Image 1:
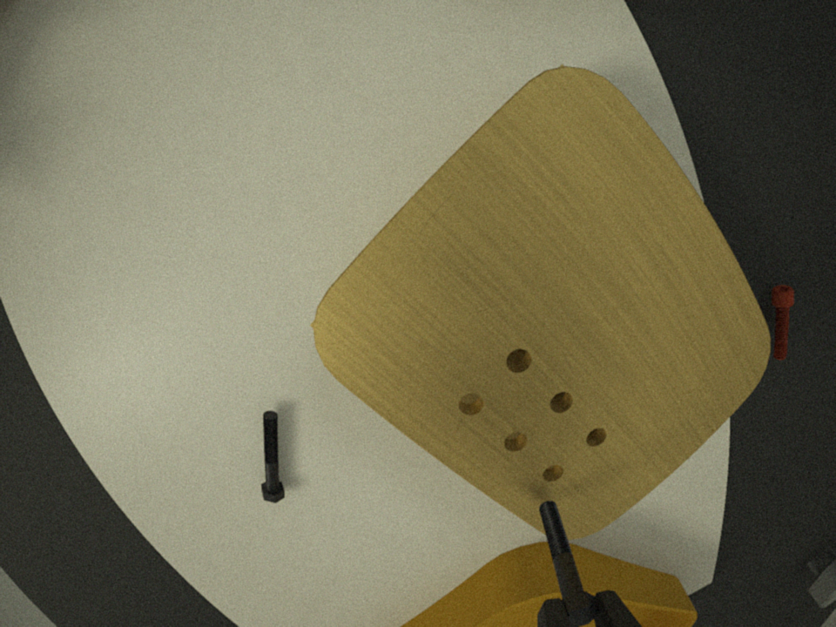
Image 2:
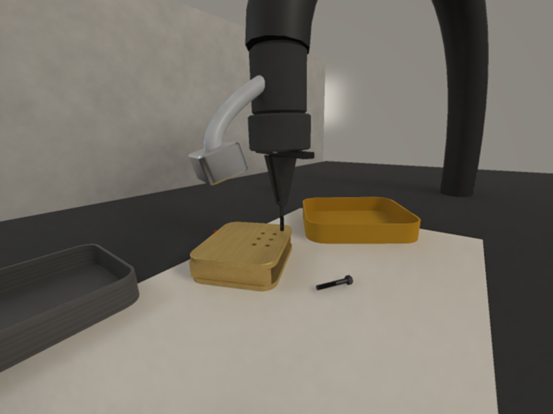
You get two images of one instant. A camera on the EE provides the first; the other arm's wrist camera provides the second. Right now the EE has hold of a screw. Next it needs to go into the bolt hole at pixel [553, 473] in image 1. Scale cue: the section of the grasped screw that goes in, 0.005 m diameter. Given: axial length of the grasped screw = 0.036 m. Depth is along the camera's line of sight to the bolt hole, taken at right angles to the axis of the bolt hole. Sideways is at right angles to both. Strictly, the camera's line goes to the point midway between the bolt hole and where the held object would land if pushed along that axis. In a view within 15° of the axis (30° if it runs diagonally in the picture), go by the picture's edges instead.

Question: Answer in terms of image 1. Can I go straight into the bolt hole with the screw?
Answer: Not yet. Shift the screw 4.5 mm to the right and 8.7 mm toward the viewer. Then guide it straight in.
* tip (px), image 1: [547, 506]
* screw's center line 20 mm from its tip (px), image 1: [564, 563]
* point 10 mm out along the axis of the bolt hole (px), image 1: [563, 498]
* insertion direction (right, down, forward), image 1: [0.02, -0.28, 0.96]
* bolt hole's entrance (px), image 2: [274, 234]
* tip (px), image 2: [282, 230]
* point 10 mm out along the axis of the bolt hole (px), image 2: [274, 226]
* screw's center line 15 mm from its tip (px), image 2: [281, 218]
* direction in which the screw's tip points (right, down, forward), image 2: [0.02, 0.95, 0.32]
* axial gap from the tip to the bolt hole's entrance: 2.4 mm
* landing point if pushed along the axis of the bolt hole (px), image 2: [282, 232]
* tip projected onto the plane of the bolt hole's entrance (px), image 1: [545, 500]
